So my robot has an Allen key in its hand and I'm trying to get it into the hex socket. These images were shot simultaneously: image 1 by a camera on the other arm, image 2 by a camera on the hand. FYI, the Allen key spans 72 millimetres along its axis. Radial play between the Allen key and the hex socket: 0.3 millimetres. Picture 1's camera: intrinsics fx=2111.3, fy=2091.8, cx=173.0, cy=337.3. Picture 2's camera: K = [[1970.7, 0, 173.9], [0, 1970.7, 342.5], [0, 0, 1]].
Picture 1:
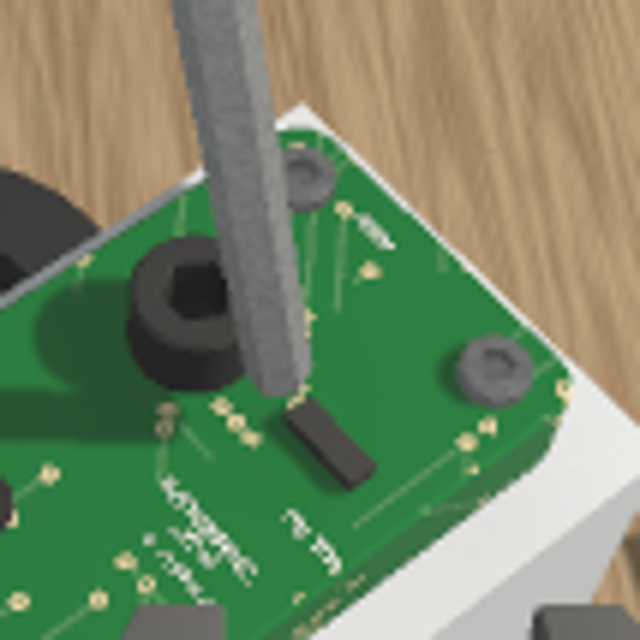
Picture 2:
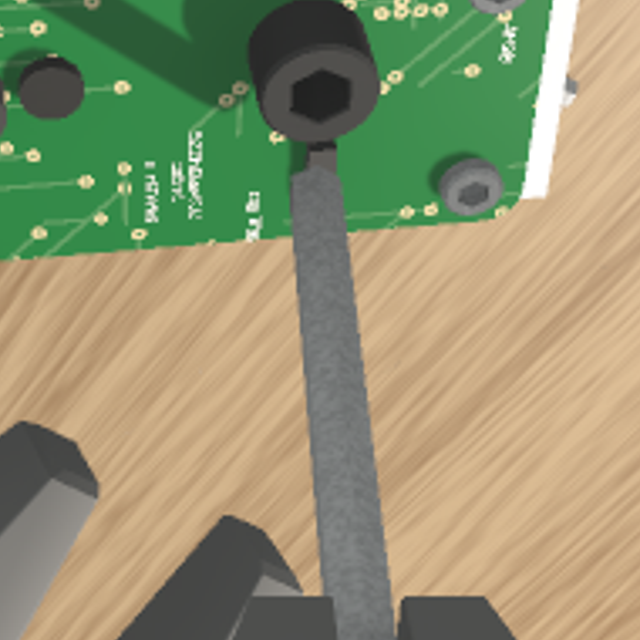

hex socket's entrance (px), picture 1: (198, 289)
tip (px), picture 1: (279, 373)
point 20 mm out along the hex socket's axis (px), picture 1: (212, 132)
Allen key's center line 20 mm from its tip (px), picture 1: (251, 215)
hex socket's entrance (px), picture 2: (320, 97)
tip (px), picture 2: (314, 186)
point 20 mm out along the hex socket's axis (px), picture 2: (363, 256)
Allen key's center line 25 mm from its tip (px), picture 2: (332, 363)
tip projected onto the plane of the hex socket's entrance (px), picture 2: (313, 183)
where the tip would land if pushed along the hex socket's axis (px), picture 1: (279, 376)
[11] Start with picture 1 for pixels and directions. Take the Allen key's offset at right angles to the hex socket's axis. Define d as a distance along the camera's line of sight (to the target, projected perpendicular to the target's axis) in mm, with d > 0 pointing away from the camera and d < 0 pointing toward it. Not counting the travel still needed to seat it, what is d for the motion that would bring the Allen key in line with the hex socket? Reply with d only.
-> 6.8
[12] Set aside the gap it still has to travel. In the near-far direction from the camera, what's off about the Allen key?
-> It's too near the camera.
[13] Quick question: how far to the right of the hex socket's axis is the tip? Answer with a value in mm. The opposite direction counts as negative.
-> 6.8
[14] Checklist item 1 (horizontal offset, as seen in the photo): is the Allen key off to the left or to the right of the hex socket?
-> Right
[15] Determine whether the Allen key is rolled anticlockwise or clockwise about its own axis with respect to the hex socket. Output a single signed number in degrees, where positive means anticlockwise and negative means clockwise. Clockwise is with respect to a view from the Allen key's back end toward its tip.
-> -4
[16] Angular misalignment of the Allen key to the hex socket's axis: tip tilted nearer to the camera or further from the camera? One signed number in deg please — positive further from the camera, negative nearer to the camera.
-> -1
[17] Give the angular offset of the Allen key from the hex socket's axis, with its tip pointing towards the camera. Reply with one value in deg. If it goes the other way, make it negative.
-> 1
